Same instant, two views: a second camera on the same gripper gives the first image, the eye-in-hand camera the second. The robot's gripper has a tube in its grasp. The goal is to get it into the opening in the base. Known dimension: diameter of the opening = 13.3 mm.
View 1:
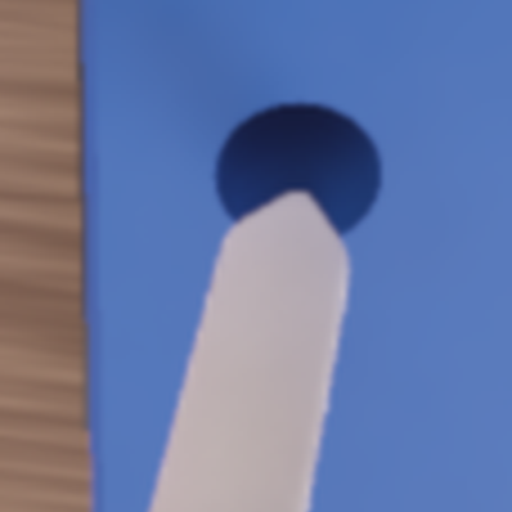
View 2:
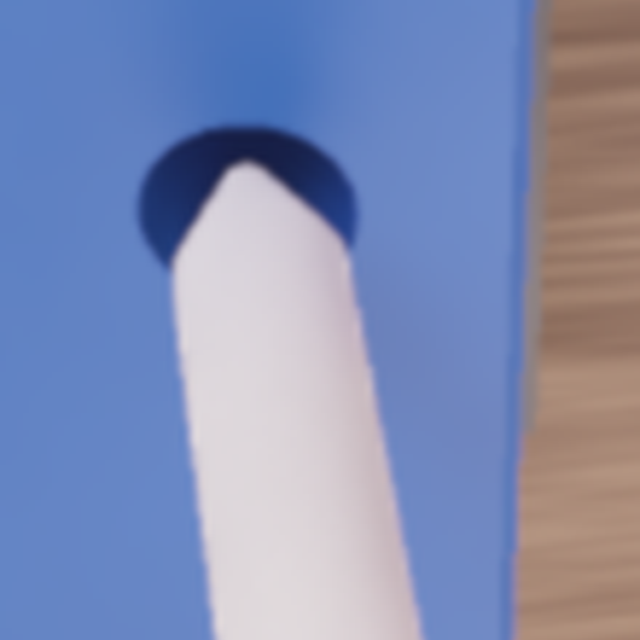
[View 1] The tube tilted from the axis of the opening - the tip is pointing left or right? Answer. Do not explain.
Right
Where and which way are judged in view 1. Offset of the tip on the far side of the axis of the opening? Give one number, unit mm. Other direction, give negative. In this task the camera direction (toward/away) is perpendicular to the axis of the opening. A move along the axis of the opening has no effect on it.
3
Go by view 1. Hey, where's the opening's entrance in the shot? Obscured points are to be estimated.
(298, 176)
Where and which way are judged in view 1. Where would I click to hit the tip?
(298, 205)
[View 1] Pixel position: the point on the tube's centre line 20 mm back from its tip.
(266, 347)
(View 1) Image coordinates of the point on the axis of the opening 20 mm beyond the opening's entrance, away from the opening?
(306, 315)
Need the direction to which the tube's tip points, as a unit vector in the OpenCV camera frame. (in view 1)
[0.10, -0.50, 0.86]
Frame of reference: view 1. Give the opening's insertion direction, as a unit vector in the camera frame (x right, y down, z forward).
[-0.05, -0.49, 0.87]
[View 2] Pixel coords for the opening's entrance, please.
(248, 213)
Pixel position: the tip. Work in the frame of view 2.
(246, 183)
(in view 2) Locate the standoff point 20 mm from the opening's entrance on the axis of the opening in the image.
(229, 434)
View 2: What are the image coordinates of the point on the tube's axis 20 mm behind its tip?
(280, 398)
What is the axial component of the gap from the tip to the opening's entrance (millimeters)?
0
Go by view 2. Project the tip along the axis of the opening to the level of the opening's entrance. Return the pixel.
(246, 180)
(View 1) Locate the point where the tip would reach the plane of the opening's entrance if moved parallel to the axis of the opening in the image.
(297, 203)
